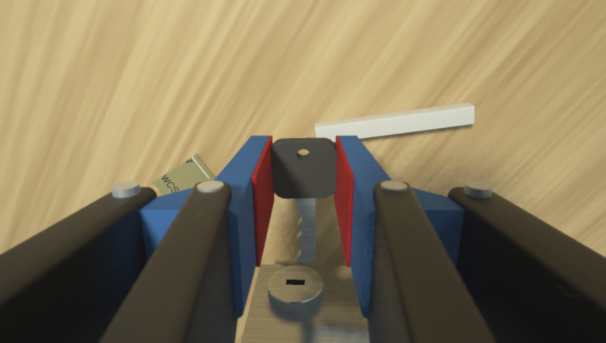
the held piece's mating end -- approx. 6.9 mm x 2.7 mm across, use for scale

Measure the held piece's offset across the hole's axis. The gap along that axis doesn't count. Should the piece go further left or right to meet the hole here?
left
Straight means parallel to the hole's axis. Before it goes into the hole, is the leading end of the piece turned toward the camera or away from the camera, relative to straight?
away
